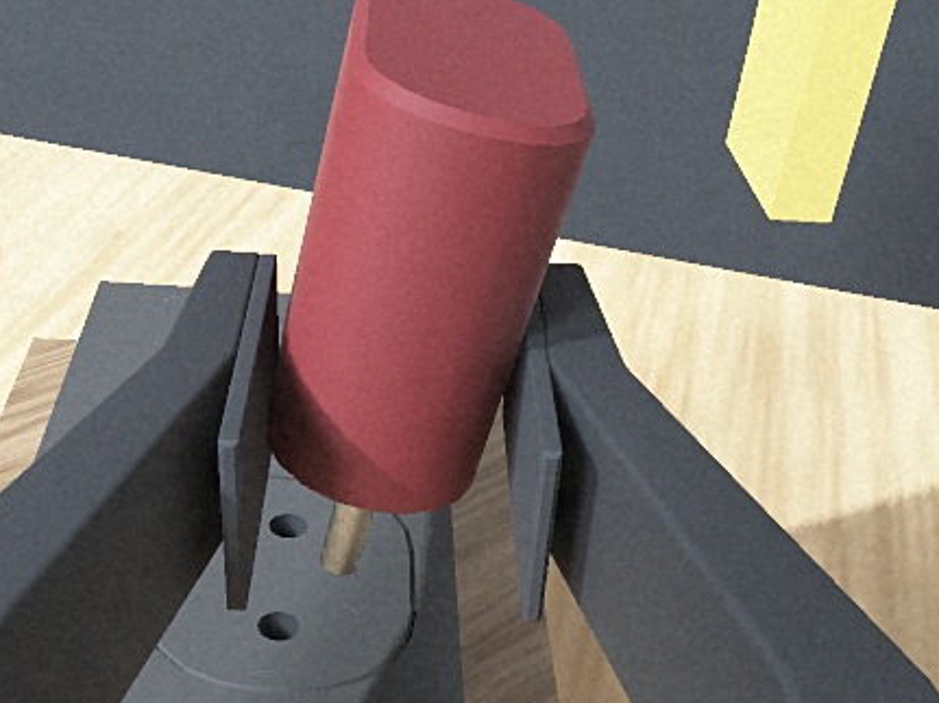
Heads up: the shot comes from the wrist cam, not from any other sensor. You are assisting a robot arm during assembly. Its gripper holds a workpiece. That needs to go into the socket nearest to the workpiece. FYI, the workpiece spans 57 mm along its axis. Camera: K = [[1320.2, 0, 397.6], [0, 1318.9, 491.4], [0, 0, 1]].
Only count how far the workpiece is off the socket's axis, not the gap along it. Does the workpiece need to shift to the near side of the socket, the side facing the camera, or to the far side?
far
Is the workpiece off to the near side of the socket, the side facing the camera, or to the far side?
near
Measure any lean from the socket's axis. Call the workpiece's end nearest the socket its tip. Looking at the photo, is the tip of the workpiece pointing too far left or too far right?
It's pointing too far left.
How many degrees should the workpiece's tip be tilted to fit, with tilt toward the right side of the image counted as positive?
9°
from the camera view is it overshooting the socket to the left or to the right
to the right
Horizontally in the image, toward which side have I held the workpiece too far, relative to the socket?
The right.
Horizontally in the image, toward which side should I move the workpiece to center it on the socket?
The left.
